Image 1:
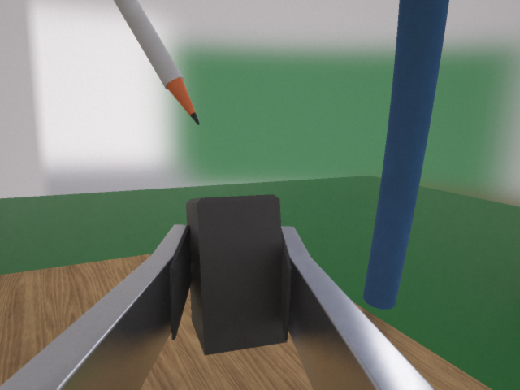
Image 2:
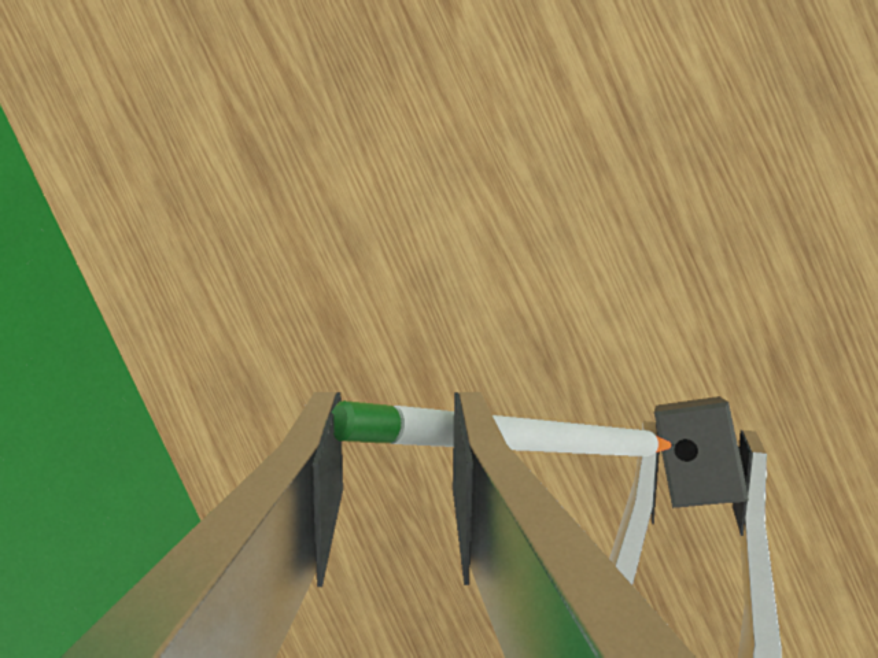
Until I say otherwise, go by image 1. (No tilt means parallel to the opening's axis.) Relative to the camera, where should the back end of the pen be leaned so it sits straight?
Toward the camera
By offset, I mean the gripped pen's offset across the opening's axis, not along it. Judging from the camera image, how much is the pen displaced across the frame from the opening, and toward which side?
4 mm toward the left
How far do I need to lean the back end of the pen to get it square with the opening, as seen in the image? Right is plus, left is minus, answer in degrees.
27.0°
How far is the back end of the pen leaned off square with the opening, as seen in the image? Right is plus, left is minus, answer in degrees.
-27.0°
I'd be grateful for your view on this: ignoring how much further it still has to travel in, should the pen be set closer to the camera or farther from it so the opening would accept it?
closer
